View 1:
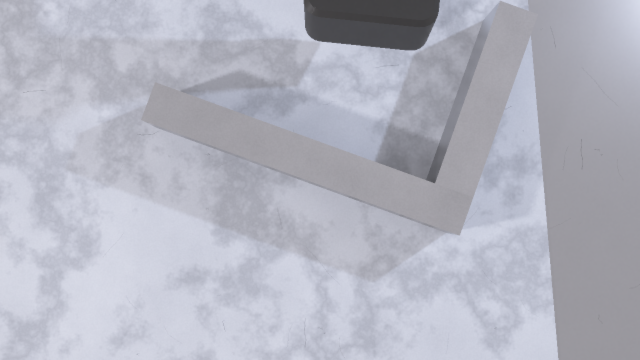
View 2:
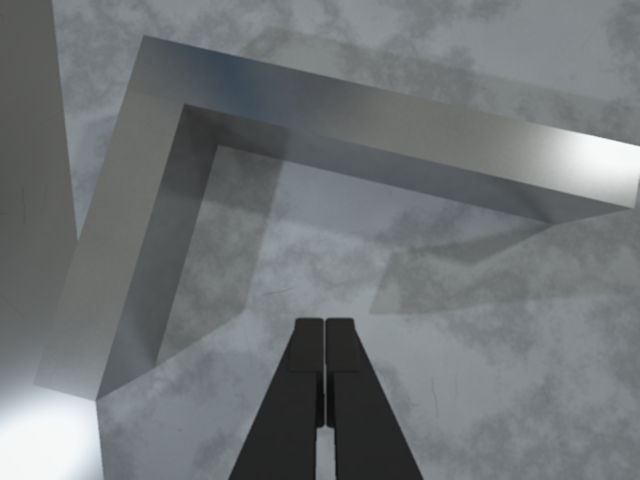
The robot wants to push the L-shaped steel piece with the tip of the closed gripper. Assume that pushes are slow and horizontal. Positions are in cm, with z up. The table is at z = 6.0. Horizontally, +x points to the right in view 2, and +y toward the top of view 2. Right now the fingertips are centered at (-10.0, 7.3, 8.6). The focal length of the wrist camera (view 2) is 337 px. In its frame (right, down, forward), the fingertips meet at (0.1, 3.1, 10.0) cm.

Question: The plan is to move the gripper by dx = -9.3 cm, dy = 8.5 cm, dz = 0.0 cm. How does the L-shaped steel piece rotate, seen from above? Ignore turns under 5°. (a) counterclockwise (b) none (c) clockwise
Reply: c

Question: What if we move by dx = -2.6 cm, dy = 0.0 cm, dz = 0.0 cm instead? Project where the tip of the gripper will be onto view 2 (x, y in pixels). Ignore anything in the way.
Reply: (238, 343)

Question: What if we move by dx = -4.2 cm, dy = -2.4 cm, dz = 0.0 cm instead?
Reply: (179, 429)
